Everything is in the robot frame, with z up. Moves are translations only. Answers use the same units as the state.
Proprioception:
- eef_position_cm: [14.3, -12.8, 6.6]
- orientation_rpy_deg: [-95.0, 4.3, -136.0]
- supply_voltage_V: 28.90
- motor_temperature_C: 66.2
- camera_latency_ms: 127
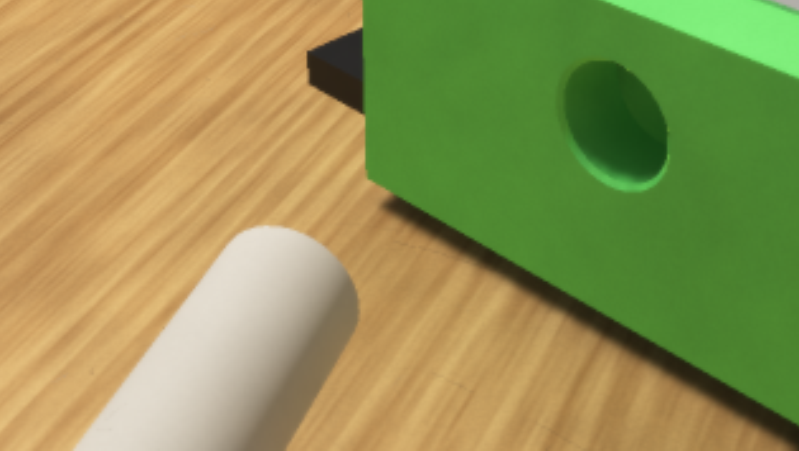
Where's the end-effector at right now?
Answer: [14.3, -12.8, 6.6]
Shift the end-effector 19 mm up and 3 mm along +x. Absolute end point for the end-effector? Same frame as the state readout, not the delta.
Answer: [14.6, -12.8, 8.5]
